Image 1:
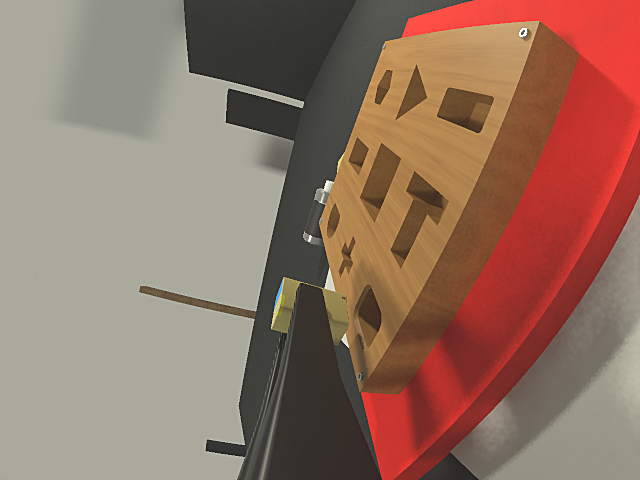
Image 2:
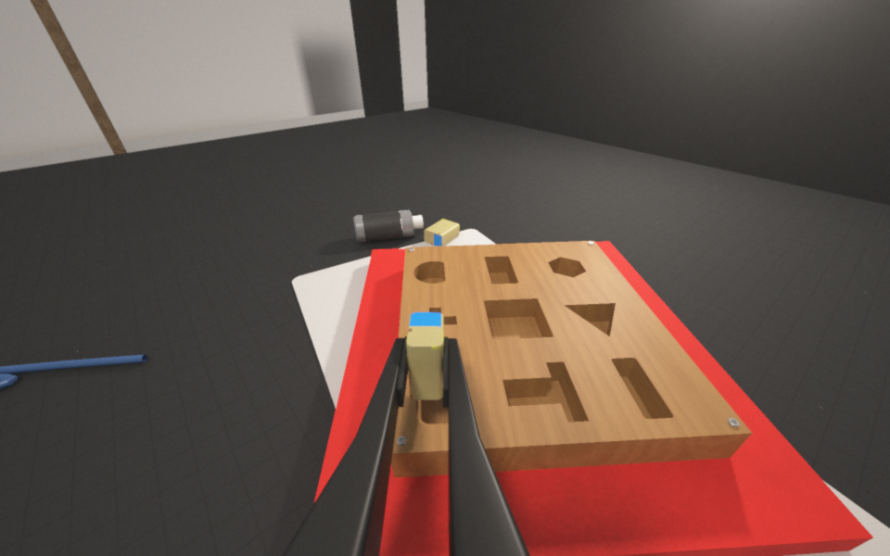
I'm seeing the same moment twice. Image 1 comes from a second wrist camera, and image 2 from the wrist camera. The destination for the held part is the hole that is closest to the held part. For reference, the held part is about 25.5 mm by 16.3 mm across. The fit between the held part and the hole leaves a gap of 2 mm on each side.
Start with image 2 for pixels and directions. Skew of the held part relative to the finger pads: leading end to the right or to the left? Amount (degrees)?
0 degrees
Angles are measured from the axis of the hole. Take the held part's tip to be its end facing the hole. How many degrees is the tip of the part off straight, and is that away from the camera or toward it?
6°, toward the camera
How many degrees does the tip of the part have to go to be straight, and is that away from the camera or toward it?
6°, away from the camera
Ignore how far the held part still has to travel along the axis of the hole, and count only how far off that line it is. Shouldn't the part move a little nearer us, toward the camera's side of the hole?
Yes
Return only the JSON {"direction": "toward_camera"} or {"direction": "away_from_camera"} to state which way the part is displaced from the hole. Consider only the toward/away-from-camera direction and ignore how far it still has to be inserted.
{"direction": "away_from_camera"}
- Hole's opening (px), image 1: (366, 316)
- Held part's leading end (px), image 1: (341, 319)
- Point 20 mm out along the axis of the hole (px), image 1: (329, 310)
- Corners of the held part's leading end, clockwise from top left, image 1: (346, 292), (349, 326), (336, 348), (335, 314)
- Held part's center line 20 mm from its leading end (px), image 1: (304, 309)
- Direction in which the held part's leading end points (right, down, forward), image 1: [0.94, 0.29, 0.16]
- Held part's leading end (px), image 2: (427, 380)
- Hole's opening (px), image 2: (439, 395)
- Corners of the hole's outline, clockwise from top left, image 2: (420, 374), (456, 372), (460, 420), (419, 422)
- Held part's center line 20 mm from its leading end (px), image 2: (426, 350)
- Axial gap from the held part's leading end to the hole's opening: 11.1 mm
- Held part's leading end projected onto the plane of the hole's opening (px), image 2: (428, 393)
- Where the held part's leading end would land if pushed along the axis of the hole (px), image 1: (361, 323)
